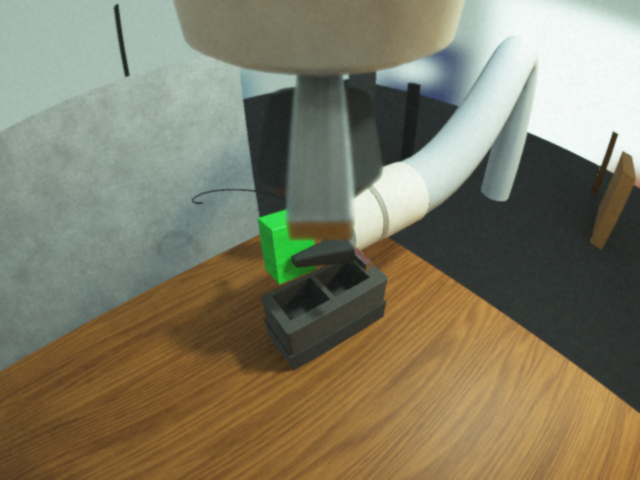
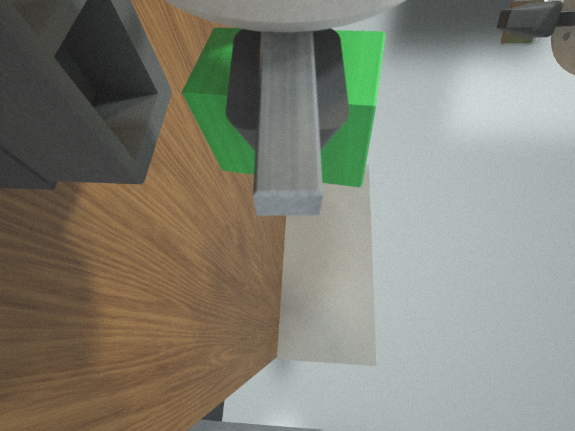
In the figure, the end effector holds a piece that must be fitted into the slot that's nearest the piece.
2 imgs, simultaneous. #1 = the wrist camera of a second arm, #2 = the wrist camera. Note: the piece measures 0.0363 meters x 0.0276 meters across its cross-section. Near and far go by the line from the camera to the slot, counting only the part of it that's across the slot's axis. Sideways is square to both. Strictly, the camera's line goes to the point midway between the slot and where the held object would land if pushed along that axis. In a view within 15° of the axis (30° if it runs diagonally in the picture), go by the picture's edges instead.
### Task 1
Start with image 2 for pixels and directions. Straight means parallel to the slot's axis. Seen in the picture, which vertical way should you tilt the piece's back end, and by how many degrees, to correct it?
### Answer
Up, 3°
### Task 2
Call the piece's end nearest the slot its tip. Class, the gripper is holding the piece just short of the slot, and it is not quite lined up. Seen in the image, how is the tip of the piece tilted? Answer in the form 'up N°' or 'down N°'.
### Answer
up 3°
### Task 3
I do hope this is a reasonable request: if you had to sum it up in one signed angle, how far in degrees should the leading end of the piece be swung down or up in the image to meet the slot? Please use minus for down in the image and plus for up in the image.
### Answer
-3°
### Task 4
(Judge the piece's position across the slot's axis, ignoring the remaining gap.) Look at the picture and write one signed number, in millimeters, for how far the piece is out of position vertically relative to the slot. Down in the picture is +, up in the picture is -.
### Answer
+8 mm
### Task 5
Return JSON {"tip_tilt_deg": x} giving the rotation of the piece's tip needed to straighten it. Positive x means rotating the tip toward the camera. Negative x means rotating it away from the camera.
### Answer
{"tip_tilt_deg": 10}
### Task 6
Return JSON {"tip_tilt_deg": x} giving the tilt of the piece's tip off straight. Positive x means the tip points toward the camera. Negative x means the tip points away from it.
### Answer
{"tip_tilt_deg": -10}
